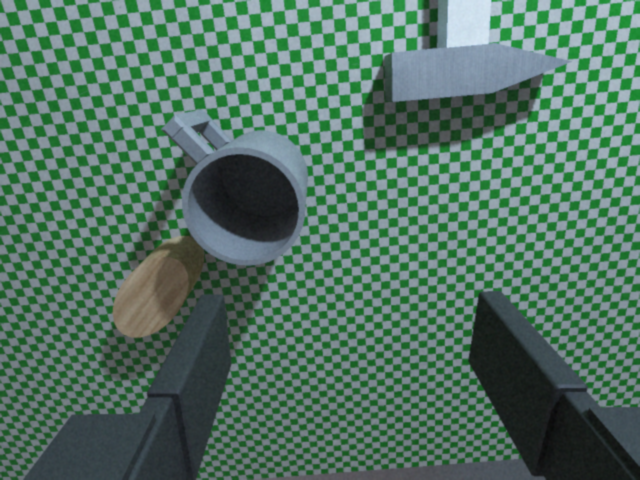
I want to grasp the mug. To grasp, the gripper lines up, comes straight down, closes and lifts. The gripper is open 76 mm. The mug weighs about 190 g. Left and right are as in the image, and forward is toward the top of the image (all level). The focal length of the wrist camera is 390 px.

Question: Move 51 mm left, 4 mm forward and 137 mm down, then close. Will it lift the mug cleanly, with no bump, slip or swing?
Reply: Yes.

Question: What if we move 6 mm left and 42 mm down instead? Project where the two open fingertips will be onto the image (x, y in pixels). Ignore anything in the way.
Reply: (236, 271) and (420, 269)

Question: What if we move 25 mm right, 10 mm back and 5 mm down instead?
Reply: (308, 347) and (536, 345)

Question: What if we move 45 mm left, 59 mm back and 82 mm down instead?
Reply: (188, 335) and (323, 333)

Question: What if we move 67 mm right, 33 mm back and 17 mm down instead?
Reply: (421, 376) and (617, 374)

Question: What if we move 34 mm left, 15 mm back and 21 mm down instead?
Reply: (152, 334) and (356, 331)

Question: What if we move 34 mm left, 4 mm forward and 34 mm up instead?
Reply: (41, 403) and (379, 398)

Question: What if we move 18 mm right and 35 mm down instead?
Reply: (293, 279) and (485, 277)

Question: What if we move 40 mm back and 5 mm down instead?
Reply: (241, 416) and (451, 413)
